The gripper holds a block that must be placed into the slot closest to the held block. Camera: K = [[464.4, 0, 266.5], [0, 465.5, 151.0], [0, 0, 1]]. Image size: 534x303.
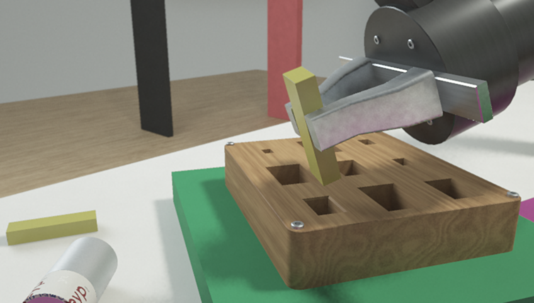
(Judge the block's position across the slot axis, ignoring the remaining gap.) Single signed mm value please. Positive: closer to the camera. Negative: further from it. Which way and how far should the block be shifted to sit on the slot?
7.6
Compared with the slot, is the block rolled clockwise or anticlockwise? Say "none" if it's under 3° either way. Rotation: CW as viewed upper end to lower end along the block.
none
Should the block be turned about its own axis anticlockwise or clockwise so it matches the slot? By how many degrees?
0.0°
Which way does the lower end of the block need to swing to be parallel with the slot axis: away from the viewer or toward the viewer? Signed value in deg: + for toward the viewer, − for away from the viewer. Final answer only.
15.5
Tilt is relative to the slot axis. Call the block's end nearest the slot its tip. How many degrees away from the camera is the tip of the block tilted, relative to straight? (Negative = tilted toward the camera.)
15.5°
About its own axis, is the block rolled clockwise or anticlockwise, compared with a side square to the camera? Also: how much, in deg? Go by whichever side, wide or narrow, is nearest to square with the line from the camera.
Anticlockwise, 16.6°
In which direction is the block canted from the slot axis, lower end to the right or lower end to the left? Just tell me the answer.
Right
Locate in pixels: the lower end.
(325, 175)
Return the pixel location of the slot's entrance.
(323, 205)
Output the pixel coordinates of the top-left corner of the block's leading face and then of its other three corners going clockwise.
(311, 172), (328, 164), (341, 178), (323, 186)
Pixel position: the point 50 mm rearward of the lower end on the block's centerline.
(304, 98)
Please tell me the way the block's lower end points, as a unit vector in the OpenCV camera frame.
[0.28, 0.83, 0.49]
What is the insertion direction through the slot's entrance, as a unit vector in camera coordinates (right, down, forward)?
[0.00, 0.96, 0.29]
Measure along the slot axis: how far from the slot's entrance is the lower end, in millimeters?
15.1 mm
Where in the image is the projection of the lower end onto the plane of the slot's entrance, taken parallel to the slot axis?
(325, 199)
